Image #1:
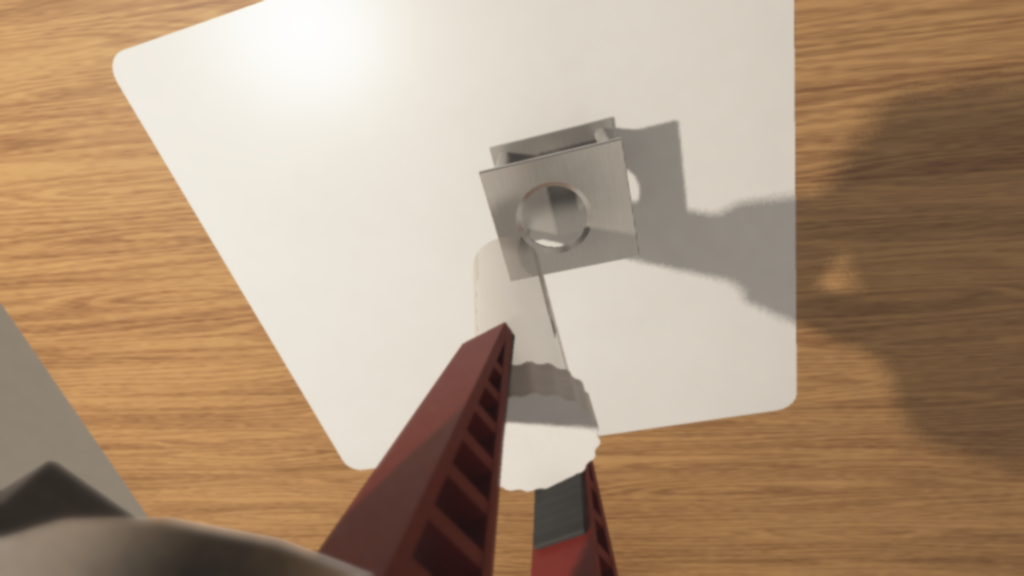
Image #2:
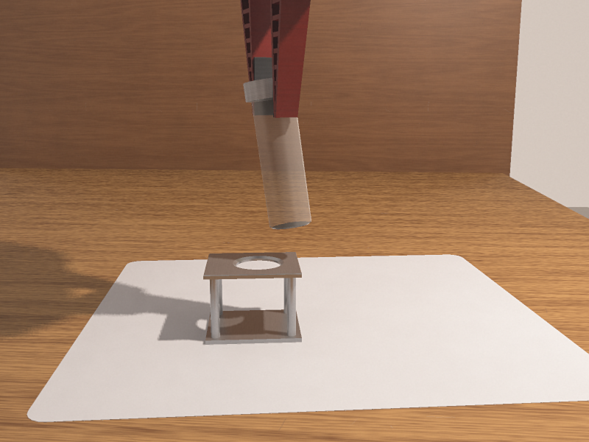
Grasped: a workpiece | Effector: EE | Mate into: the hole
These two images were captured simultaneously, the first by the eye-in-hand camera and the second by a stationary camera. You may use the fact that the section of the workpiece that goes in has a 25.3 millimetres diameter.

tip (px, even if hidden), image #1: [506, 267]
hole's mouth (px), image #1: [554, 219]
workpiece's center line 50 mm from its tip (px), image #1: [517, 349]
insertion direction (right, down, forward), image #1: [0.07, -0.49, 0.87]
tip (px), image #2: [290, 225]
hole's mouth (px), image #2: [258, 262]
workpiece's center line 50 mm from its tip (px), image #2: [279, 141]
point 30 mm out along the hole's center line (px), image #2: [257, 212]
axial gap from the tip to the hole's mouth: 20.7 mm
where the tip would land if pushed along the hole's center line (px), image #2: [290, 258]
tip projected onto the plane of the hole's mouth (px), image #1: [510, 244]
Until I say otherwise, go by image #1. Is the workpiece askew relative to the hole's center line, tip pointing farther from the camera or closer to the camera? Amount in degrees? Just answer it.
closer, 1.1°
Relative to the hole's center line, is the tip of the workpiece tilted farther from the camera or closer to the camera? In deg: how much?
closer, 1.1°
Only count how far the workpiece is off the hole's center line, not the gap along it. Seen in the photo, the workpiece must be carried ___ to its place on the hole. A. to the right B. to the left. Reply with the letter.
A
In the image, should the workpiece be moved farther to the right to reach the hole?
Yes
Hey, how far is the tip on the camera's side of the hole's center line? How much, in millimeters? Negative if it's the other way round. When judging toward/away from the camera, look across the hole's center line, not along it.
-12.4
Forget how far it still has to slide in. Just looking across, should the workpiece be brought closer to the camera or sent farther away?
closer
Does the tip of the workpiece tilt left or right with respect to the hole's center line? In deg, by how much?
left, 8.3°
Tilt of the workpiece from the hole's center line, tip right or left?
left
